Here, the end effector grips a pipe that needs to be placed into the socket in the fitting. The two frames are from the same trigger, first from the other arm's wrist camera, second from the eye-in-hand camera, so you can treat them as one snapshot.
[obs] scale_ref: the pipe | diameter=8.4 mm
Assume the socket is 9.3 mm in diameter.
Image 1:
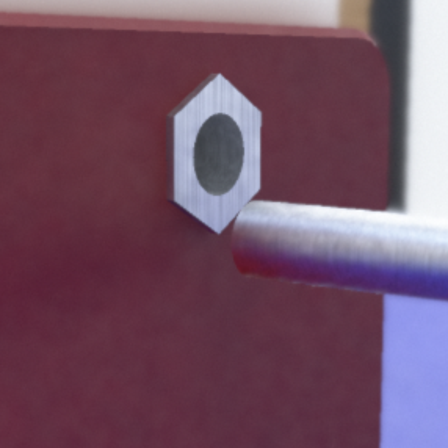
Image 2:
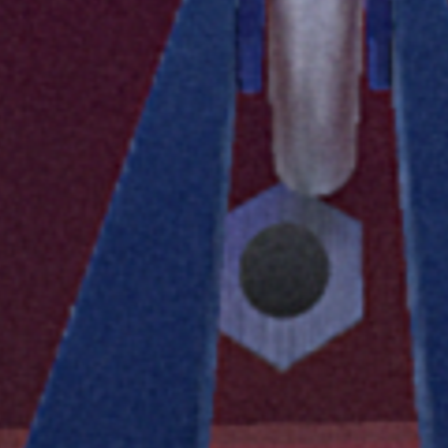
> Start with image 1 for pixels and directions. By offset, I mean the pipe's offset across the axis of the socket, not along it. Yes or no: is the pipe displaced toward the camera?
Yes

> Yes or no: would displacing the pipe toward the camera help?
No

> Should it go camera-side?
No.

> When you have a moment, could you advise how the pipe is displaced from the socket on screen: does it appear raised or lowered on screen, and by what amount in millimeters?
Lowered, 8.8 mm

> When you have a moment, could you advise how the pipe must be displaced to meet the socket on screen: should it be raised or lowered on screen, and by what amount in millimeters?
Raised, 8.8 mm
